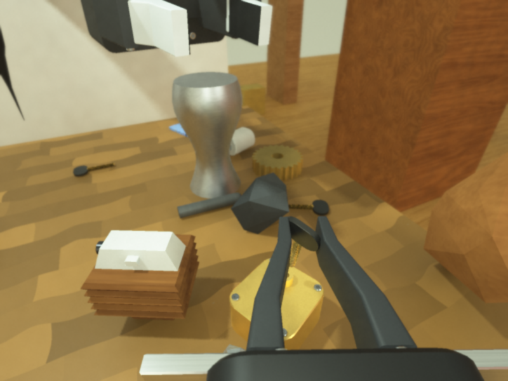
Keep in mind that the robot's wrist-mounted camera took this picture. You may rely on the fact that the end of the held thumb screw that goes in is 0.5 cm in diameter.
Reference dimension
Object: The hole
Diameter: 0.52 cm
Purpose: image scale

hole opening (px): (285, 274)
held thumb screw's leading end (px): (291, 263)
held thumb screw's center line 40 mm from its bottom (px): (302, 231)
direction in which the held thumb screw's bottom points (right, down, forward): [-0.03, 0.60, 0.80]
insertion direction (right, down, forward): [0.01, 0.83, 0.55]
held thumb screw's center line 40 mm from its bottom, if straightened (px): (295, 210)
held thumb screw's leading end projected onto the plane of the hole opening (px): (289, 278)
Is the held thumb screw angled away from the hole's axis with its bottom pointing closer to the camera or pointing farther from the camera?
farther
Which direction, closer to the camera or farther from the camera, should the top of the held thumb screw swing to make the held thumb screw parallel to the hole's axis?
farther
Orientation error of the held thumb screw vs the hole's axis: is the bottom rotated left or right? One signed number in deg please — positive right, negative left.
-5
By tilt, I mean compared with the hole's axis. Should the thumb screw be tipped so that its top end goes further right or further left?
left
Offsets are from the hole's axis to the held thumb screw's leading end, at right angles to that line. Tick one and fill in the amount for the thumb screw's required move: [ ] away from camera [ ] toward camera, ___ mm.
Away from camera, 2.7 mm
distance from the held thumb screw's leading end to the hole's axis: 4.2 mm
